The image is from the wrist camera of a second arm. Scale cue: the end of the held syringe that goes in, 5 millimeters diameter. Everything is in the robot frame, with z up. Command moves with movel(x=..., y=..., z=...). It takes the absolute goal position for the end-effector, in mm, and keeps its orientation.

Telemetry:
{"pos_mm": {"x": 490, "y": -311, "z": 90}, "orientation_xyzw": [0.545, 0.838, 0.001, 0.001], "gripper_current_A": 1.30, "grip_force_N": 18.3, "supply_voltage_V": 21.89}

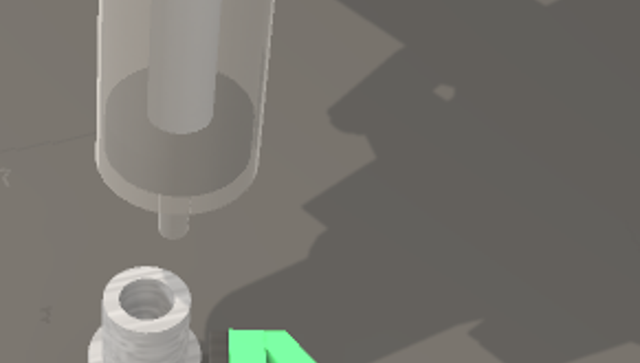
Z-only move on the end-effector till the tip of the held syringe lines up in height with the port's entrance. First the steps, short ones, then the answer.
Now at {"x": 490, "y": -311, "z": 90}
Move by {"x": 0, "y": 0, "z": -13}
x: 490 + 0 = 490
y: -311 + 0 = -311
z: 90 - 13 = 77
Answer: movel(x=490, y=-311, z=77)
